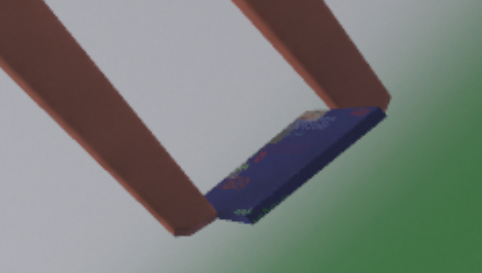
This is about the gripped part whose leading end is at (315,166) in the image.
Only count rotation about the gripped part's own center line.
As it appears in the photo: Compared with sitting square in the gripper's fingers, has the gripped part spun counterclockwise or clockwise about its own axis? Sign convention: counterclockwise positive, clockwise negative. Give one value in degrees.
8.8
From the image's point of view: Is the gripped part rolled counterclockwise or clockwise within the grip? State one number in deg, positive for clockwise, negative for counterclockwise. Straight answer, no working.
-8.8
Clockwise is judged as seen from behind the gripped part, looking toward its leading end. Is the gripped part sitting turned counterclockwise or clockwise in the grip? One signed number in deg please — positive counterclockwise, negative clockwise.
-8.8
